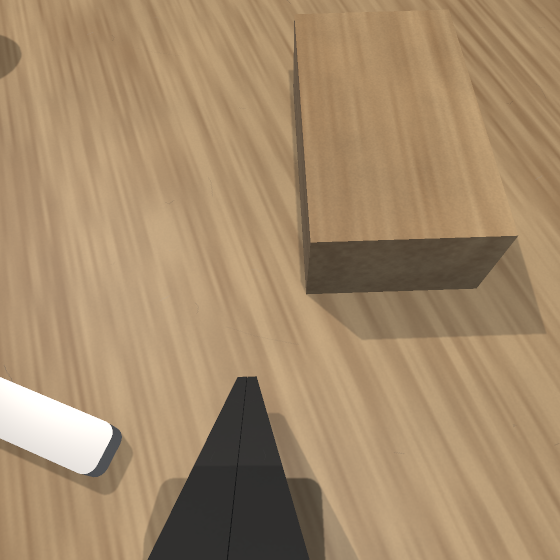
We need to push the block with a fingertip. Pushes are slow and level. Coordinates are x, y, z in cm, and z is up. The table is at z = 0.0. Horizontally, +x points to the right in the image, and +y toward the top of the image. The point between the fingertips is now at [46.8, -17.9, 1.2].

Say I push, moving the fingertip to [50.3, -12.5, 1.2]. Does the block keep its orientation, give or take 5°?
Yes
